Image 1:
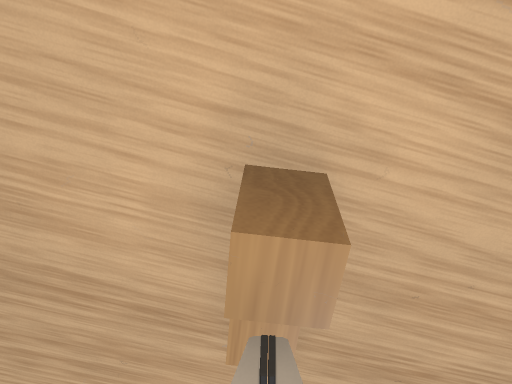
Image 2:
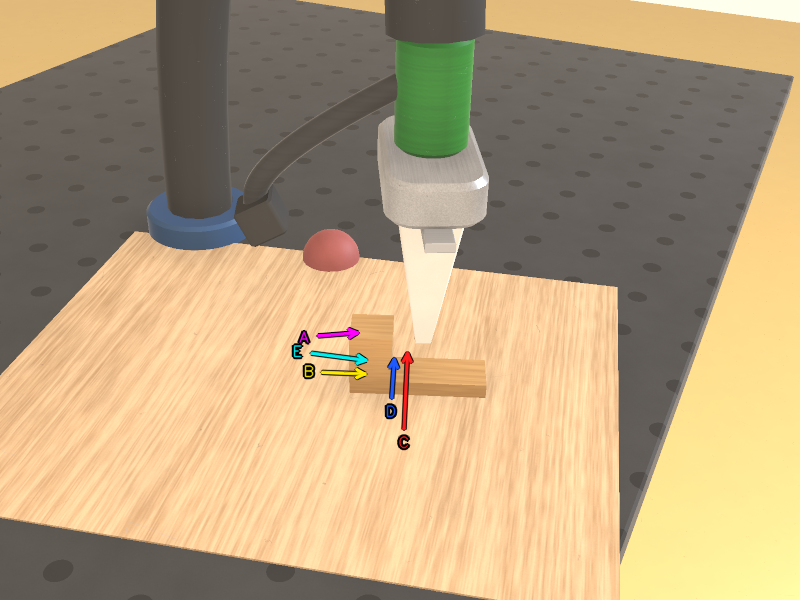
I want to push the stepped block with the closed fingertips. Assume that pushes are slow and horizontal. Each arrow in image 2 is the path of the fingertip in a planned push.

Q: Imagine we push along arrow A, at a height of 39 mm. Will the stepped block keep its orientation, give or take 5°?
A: Yes
